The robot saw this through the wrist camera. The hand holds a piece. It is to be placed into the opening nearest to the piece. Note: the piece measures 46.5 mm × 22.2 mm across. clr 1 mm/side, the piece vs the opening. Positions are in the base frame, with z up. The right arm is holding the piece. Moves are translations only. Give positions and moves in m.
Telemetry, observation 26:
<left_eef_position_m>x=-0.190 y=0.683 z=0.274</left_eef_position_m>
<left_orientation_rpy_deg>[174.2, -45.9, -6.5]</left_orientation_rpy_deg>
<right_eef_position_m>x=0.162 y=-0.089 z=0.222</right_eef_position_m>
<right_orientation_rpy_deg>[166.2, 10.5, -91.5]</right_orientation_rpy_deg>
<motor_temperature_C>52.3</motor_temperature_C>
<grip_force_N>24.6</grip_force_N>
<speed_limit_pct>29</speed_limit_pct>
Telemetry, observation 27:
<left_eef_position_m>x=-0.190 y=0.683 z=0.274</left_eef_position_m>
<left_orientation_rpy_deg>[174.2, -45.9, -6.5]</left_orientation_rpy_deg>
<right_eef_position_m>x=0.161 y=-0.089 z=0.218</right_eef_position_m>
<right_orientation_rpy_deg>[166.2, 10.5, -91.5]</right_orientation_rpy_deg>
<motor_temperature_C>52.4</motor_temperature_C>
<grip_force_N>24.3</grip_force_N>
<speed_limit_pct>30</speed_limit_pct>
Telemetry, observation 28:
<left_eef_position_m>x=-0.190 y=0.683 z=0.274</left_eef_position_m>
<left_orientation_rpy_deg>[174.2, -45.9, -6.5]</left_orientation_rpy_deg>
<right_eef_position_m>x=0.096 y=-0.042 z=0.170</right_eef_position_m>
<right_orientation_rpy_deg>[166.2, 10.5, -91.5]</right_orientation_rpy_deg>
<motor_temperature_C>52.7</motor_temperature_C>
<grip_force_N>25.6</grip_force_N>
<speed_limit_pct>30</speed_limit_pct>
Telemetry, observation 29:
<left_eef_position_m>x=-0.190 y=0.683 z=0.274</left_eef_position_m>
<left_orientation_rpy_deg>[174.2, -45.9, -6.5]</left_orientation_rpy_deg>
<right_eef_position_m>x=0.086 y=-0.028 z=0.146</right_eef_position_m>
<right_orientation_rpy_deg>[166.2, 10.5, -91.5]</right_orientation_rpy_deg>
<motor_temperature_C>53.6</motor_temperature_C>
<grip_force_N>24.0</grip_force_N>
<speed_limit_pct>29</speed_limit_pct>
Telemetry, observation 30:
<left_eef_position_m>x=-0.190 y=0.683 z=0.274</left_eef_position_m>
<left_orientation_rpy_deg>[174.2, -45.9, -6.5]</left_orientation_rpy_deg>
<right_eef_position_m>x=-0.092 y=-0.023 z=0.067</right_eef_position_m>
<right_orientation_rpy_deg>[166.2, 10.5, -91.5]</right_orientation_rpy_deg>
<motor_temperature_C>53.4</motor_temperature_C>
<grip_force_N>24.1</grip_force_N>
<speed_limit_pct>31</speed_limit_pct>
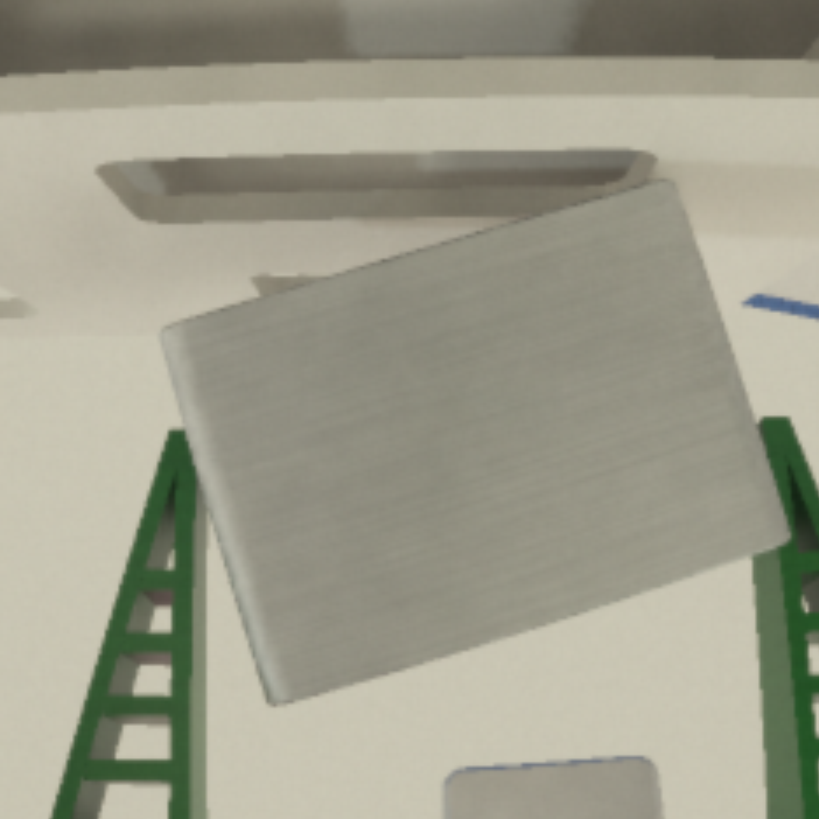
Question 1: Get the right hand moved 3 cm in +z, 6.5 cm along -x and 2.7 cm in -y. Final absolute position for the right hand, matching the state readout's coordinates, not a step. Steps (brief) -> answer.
Now at x=-0.092 y=-0.023 z=0.067
Move by x=-0.065 y=-0.027 z=0.030
x: -0.092 - 0.065 = -0.157
y: -0.023 - 0.027 = -0.050
z: 0.067 + 0.030 = 0.097
Answer: x=-0.157 y=-0.050 z=0.097
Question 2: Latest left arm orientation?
[174.2, -45.9, -6.5]
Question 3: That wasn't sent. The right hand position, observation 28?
x=0.096 y=-0.042 z=0.170
